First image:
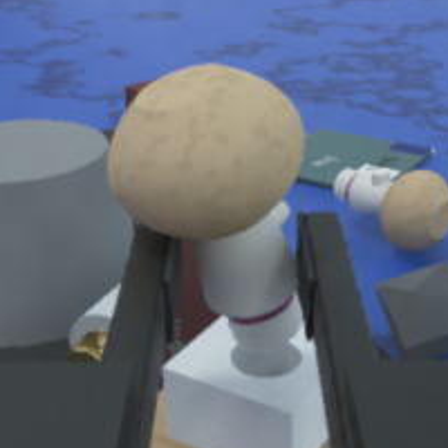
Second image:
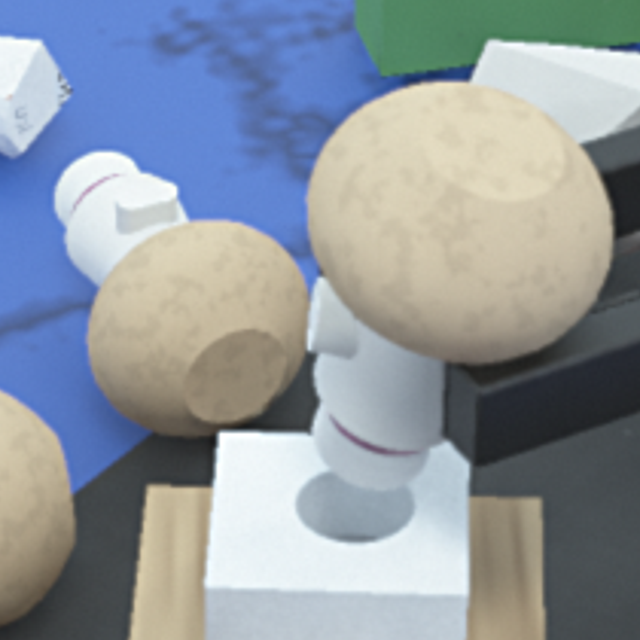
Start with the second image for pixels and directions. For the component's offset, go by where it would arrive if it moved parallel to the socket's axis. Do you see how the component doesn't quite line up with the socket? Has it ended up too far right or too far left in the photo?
It's ended up too far right.

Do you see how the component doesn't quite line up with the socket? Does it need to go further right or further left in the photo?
It needs to go further left.

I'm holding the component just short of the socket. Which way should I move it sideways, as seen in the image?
Left.

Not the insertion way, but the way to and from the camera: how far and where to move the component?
1.3 mm closer to the camera

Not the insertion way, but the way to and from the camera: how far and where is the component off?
1.3 mm too far from the camera

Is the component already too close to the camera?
No

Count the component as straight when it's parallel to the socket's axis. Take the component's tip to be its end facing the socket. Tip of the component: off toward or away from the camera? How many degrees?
Away, 11°

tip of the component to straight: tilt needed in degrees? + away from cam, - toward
-11°

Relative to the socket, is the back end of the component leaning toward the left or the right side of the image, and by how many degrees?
Toward the right side, 14 degrees

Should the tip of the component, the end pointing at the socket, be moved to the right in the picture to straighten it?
Yes

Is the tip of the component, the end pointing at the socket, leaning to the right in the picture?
No
